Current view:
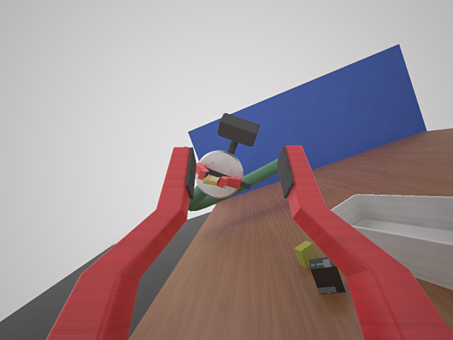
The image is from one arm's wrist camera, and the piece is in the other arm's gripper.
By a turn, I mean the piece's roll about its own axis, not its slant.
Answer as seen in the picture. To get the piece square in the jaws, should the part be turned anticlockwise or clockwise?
clockwise
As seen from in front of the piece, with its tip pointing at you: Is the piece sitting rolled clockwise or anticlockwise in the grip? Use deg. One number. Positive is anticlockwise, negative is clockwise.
11
